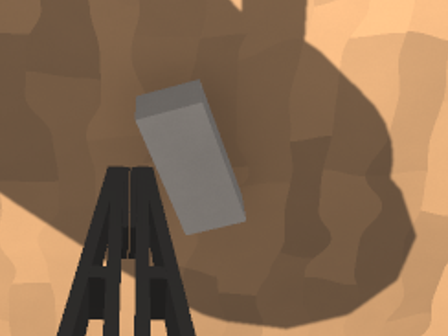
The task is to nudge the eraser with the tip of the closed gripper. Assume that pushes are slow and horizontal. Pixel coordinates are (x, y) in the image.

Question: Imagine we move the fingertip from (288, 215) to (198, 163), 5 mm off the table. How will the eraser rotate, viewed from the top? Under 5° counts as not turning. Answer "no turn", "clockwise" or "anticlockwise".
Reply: clockwise
